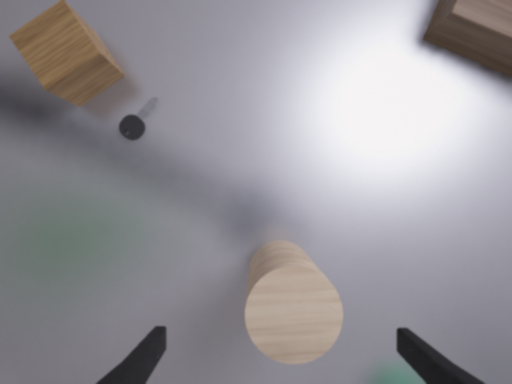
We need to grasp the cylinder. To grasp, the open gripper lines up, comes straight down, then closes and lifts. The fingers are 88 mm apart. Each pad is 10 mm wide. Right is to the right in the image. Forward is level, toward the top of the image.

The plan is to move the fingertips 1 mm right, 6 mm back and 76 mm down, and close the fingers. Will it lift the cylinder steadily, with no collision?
Yes
